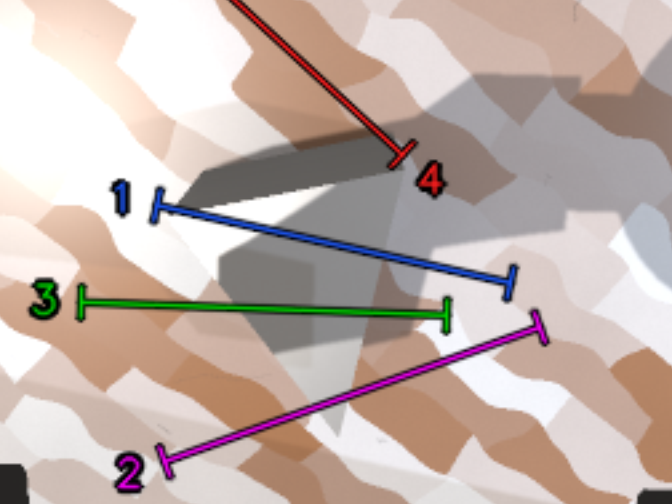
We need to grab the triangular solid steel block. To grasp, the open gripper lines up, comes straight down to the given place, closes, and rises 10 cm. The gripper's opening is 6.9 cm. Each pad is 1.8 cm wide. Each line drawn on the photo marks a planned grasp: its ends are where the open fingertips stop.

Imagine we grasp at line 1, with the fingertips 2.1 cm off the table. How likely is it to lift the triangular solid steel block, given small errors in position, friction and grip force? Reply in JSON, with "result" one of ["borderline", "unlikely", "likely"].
{"result": "likely"}
